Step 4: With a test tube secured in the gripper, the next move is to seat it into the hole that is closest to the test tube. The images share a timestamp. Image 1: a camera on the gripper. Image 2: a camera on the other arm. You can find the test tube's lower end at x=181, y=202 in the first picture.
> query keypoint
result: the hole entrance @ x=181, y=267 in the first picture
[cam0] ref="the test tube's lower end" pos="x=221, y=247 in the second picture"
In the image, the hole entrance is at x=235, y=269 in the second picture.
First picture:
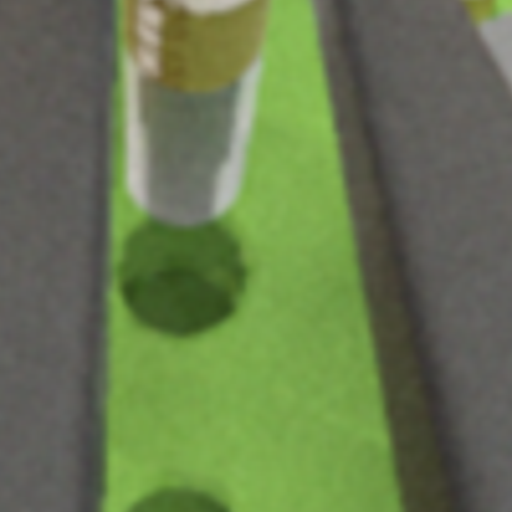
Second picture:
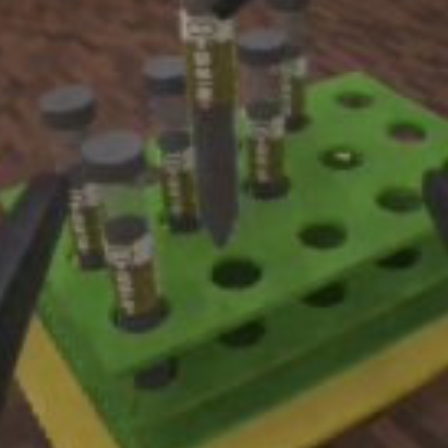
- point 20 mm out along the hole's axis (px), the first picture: x=183, y=219
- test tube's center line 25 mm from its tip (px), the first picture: x=186, y=133
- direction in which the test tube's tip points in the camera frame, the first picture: [-0.03, 0.50, 0.87]
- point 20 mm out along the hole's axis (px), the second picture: x=232, y=222
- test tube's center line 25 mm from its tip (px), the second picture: x=217, y=183
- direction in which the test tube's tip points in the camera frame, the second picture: [0.04, 0.83, 0.56]
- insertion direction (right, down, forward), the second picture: [0.05, 0.82, 0.57]
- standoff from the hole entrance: 12.1 mm
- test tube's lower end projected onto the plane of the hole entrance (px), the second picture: x=223, y=275
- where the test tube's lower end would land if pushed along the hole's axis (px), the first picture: x=180, y=231
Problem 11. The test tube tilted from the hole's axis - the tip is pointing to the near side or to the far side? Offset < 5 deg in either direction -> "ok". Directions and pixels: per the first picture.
ok
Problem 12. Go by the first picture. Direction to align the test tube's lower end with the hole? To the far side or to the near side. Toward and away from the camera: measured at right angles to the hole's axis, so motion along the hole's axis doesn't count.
near side
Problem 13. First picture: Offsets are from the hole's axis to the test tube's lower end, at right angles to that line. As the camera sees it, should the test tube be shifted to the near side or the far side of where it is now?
the near side
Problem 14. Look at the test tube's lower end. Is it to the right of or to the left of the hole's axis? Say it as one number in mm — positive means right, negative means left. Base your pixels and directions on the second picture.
-4.3
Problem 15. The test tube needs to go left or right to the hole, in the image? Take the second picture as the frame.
Right
